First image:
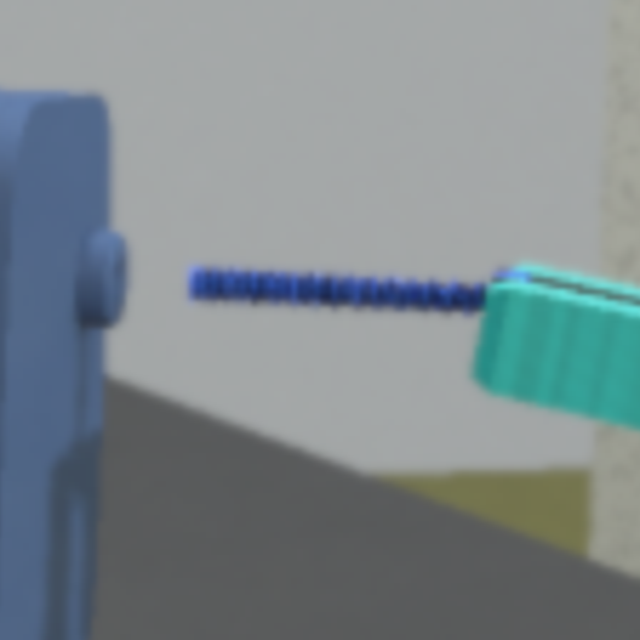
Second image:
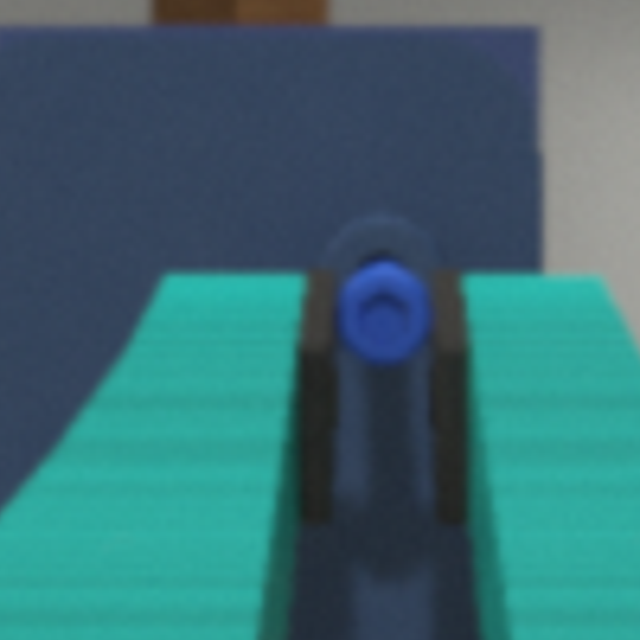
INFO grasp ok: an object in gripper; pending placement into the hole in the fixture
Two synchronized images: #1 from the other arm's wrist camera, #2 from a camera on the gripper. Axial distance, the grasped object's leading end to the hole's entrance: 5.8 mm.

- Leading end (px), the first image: (191, 283)
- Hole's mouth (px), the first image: (120, 280)
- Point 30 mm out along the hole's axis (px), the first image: (494, 299)
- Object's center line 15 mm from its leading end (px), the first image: (378, 293)
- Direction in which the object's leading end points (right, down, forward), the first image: [-0.99, -0.03, 0.15]
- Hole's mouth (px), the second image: (381, 281)
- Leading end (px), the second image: (384, 286)
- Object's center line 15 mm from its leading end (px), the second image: (384, 302)
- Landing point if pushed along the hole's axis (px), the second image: (384, 281)
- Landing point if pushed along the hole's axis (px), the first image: (120, 279)

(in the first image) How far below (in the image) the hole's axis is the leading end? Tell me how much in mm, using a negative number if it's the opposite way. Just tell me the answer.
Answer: 0.0
